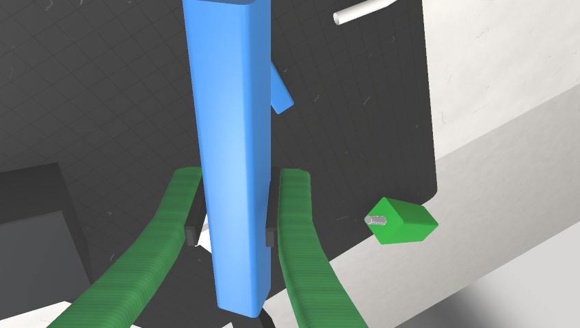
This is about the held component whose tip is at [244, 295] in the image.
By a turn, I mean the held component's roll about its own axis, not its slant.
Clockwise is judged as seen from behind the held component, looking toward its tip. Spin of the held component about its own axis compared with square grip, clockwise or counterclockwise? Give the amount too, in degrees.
clockwise, 17°
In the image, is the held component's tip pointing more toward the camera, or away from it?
away
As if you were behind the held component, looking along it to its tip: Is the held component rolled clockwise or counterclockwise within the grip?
clockwise
